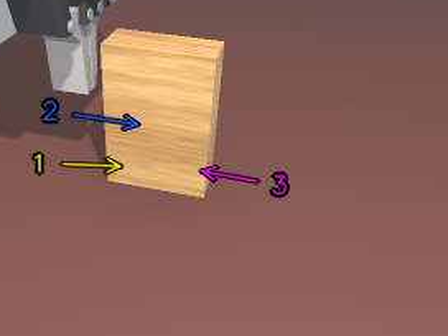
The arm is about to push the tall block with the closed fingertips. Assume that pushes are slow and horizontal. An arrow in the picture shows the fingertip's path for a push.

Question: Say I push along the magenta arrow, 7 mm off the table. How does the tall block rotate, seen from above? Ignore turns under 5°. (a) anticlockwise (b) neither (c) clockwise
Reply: b
